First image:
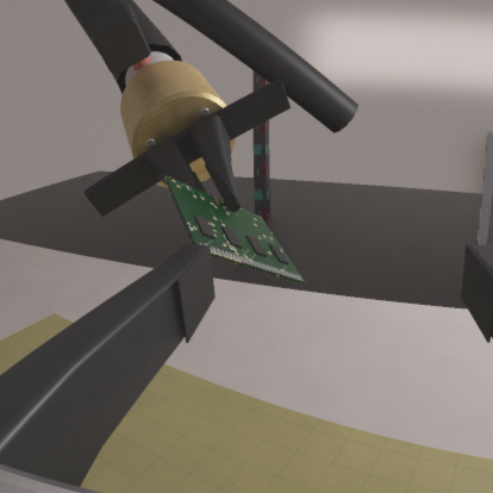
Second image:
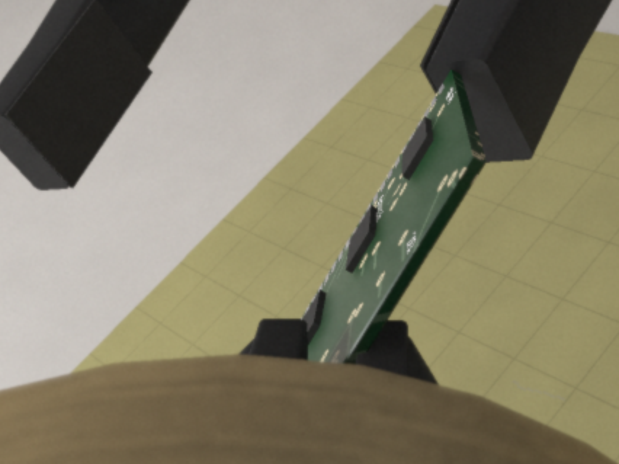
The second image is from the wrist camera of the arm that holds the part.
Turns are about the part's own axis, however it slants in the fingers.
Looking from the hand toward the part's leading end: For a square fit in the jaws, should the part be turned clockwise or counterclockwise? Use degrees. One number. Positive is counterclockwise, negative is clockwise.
29.6
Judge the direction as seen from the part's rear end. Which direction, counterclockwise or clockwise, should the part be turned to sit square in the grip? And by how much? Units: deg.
counterclockwise, 29.6°
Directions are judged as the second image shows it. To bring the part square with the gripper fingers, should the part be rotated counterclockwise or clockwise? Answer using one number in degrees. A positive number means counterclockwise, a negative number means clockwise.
29.6
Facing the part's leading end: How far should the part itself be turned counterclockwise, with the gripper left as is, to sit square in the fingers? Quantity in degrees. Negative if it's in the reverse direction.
-29.6
